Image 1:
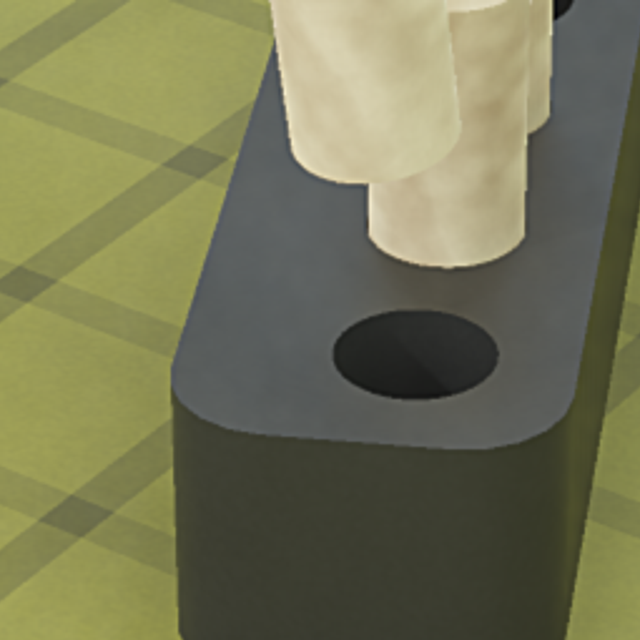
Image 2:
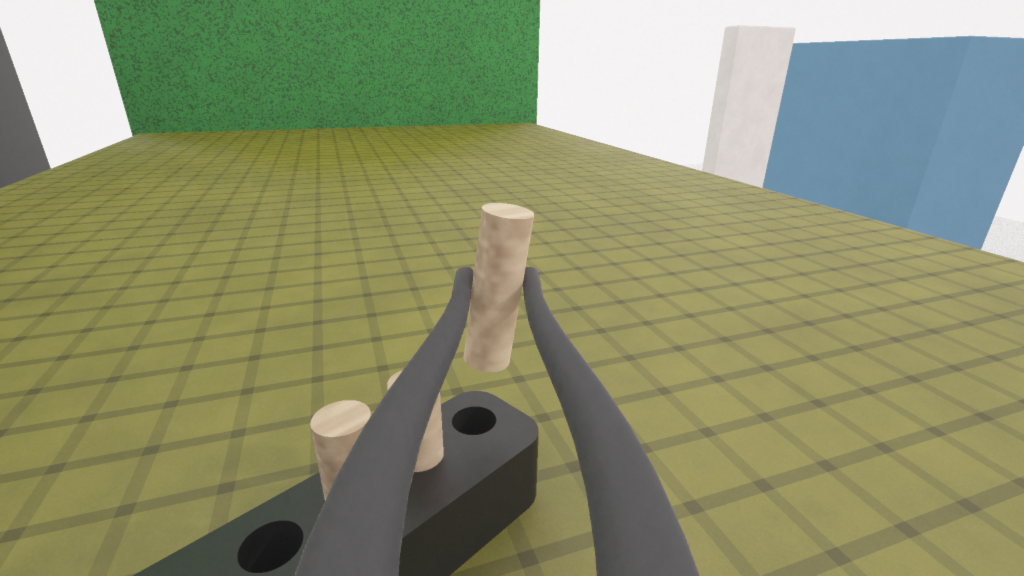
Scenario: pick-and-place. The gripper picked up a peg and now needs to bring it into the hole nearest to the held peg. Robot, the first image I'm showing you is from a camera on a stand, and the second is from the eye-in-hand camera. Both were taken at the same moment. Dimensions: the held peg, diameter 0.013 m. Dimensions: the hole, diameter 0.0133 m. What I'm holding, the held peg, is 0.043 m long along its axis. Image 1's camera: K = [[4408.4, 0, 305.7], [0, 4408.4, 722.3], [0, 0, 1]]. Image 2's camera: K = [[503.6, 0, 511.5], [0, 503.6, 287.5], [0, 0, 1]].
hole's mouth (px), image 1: (415, 354)
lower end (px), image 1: (375, 134)
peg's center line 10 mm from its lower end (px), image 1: (361, 23)
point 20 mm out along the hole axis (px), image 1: (417, 134)
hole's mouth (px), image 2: (474, 420)
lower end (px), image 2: (486, 358)
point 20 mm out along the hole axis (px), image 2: (472, 362)
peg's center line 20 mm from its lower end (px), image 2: (495, 294)
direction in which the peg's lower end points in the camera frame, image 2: [-0.14, 0.90, 0.41]
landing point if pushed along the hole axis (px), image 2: (487, 420)
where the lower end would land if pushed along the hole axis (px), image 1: (375, 370)
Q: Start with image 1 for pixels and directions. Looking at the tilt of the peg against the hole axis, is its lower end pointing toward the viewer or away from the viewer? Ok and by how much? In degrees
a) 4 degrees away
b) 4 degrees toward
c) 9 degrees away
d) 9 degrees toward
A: a
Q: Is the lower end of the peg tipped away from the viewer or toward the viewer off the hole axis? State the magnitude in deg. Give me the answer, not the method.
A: 4 degrees away
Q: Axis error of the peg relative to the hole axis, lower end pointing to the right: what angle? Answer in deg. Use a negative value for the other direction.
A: +6
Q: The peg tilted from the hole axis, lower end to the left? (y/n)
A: no
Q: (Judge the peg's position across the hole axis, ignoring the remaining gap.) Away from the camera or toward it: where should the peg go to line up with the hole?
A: Away from it
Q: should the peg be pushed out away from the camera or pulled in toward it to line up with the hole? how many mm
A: pushed out away from the camera, 2.3 mm
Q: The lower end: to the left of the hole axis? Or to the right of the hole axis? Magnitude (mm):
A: 3.2 mm left
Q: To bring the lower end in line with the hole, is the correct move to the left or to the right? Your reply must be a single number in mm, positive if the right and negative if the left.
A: +3.2
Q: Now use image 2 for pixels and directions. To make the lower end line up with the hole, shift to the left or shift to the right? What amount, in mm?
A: 3.9 mm left
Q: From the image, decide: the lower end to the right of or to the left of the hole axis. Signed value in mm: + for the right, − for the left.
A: +3.9
